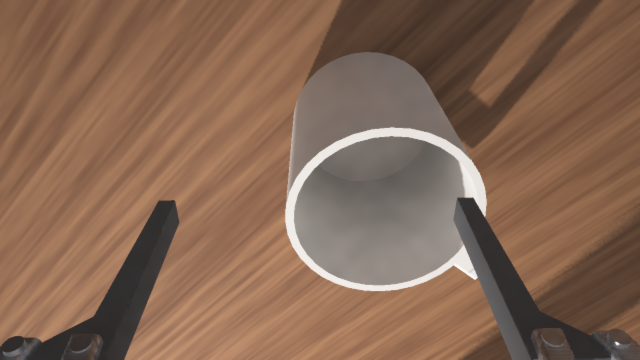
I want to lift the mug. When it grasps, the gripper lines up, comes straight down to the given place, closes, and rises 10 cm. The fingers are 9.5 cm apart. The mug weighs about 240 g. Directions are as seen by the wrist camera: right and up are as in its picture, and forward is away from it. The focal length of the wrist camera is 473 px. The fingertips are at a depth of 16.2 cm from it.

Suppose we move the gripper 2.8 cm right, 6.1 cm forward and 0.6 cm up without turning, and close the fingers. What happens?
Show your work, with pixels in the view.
Open fingertips: (276, 189) and (478, 187)
Their height above the table: 6.5 cm
Way in: clear.
The fingers overlap it by 2.9 cm from their tips.
Width at the pads: 8.2 cm
Once gripped, the pads press on it about 5° from head-on.
Weight: about 240 g
Center of mass: (380, 161), 0.2 cm horizontally from the middle of where it's gripped
The pads can hold that.
Answer: It's held firmly, and lifts cleanly.
